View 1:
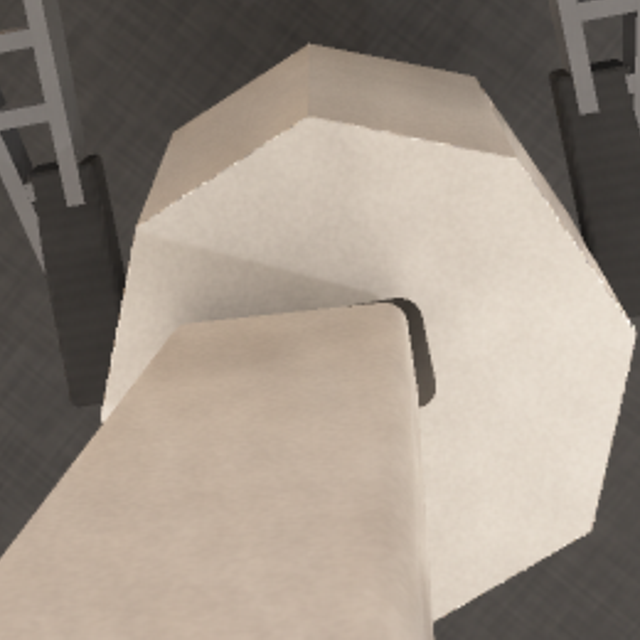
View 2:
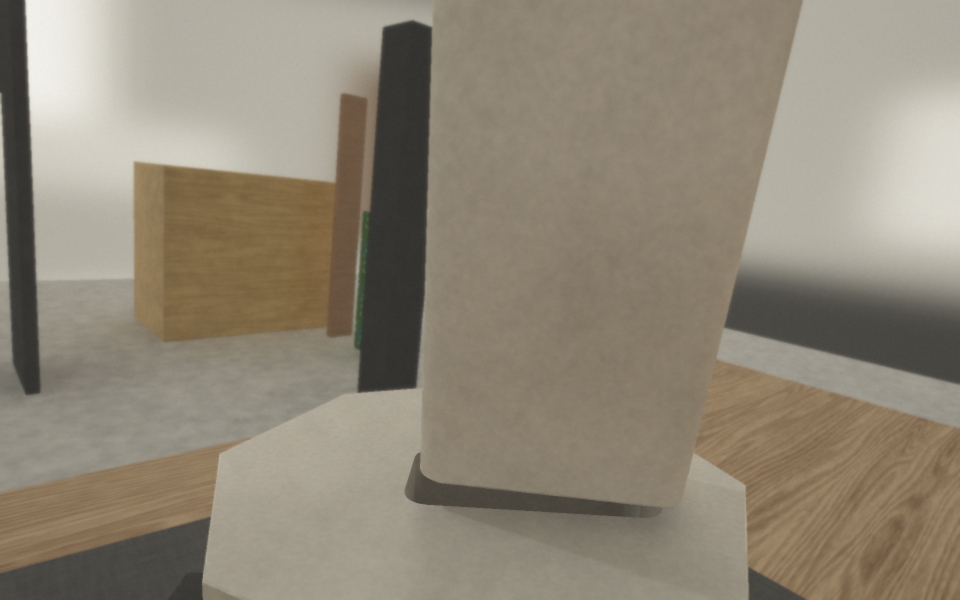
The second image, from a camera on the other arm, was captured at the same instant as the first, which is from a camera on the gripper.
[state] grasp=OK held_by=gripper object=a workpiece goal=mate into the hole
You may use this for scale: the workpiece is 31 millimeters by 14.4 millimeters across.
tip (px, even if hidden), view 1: [292, 368]
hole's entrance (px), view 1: [309, 369]
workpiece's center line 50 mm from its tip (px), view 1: [254, 490]
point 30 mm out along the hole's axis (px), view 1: [308, 483]
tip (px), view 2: [547, 462]
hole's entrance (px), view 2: [530, 479]
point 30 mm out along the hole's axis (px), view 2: [546, 251]
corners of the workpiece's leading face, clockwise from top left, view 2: [443, 424], [652, 446], [672, 509], [427, 481]
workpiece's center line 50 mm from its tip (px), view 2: [603, 26]
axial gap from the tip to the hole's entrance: 3.5 mm
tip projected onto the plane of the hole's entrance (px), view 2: [545, 488]
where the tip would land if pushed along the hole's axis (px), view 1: [292, 357]
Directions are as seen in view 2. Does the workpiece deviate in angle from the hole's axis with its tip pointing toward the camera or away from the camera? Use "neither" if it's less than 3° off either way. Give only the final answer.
away
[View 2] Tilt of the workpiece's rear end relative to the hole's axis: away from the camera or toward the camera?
toward
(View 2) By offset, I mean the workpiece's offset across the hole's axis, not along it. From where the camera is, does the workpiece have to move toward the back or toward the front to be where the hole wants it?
back
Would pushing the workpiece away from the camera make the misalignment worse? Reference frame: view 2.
No
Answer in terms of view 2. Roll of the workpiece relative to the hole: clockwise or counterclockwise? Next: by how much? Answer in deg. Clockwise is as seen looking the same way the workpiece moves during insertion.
clockwise, 3.0°
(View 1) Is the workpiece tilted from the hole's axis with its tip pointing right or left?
right
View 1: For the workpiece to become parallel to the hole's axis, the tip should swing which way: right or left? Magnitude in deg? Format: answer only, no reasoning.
left, 3.4°
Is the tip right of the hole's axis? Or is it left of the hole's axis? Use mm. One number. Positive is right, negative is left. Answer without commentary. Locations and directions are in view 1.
-2.2
